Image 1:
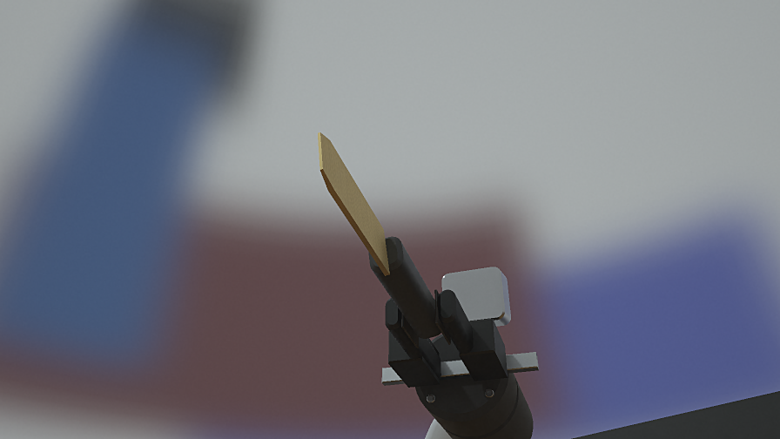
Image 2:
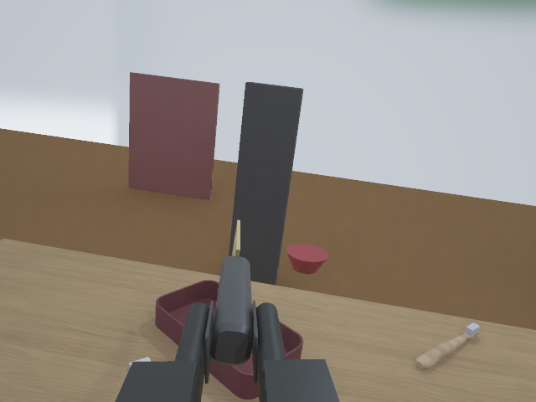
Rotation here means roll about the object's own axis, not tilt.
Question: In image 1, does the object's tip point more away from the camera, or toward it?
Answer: Toward
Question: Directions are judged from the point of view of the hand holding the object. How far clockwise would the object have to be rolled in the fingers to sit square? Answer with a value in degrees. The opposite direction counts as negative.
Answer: -8
